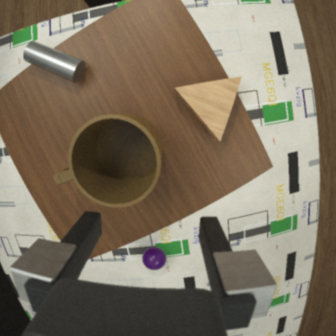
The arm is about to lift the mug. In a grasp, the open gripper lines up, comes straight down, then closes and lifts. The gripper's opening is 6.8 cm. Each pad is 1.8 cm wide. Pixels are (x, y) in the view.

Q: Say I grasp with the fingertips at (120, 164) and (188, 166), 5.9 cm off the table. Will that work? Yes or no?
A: Yes
